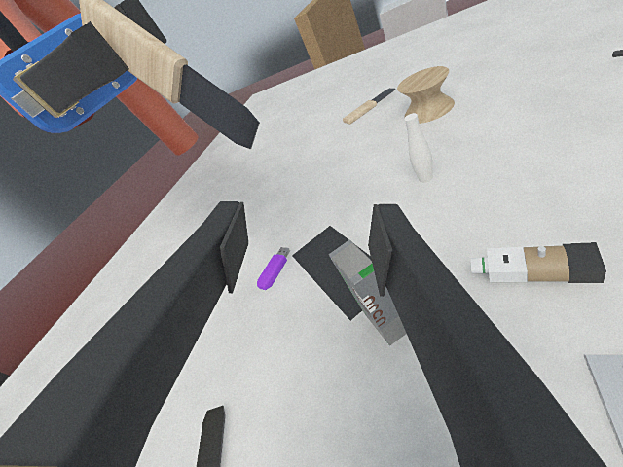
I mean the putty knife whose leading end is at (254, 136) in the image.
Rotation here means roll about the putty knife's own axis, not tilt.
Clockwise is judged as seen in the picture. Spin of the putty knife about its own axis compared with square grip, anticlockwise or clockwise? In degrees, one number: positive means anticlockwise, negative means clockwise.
-24
